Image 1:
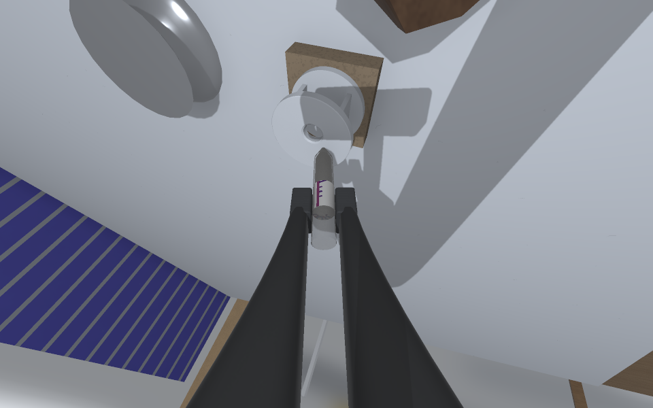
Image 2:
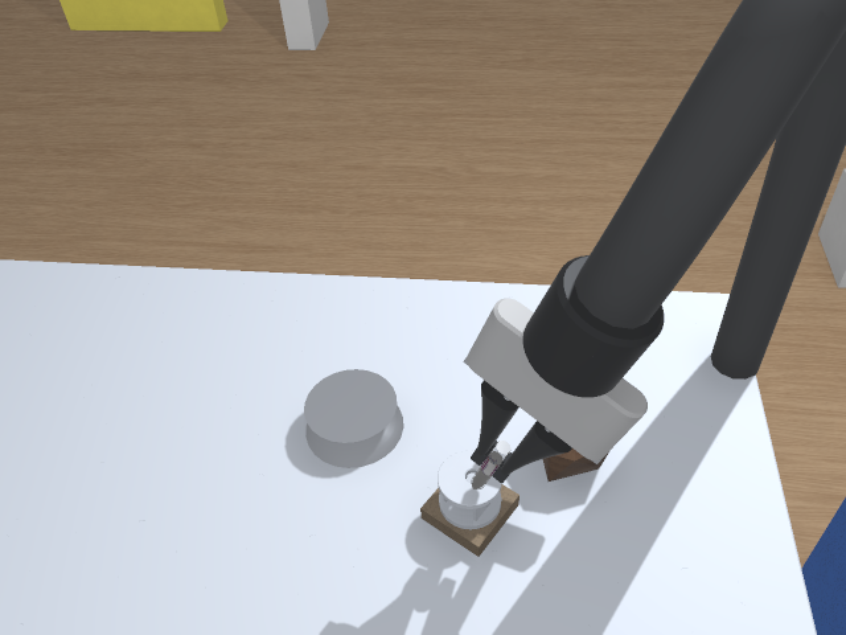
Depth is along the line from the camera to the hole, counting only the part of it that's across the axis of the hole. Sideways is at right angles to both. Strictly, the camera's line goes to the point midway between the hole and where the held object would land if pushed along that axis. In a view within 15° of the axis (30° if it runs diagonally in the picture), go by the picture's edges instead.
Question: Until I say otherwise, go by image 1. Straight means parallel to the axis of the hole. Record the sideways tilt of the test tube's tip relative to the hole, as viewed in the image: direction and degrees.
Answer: Left, 15°

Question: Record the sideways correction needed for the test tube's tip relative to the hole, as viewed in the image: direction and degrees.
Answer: Right, 15°

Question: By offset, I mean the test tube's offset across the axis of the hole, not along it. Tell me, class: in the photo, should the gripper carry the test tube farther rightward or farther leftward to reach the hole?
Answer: It should carry it farther leftward.

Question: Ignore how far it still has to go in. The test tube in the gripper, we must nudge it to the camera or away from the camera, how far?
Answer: To the camera, 5.8 mm.

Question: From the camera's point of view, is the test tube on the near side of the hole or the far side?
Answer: The far side.

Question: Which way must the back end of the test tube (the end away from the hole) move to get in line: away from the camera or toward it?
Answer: Away from the camera

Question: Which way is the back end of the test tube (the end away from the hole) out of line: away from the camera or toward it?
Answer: Toward it
